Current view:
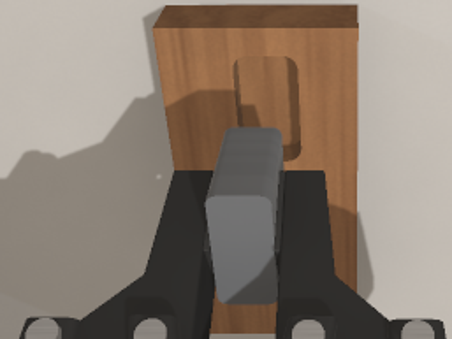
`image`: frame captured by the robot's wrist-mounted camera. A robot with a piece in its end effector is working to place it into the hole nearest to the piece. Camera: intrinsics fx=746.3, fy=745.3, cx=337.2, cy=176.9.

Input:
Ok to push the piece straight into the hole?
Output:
Yes. It's lined up and straight, so guide it straight in.
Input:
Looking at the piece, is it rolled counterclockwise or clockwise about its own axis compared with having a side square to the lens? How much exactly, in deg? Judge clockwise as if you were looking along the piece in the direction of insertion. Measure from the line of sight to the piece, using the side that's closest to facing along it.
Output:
counterclockwise, 13 degrees
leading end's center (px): (256, 179)
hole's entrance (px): (268, 110)
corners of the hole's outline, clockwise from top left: (231, 55), (297, 55), (301, 161), (241, 161)
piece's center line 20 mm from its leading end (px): (243, 251)
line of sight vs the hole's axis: 29 degrees
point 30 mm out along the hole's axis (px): (251, 194)
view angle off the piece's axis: 34 degrees
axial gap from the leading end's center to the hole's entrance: 25.4 mm
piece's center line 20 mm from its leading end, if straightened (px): (243, 251)
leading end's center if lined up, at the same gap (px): (254, 179)
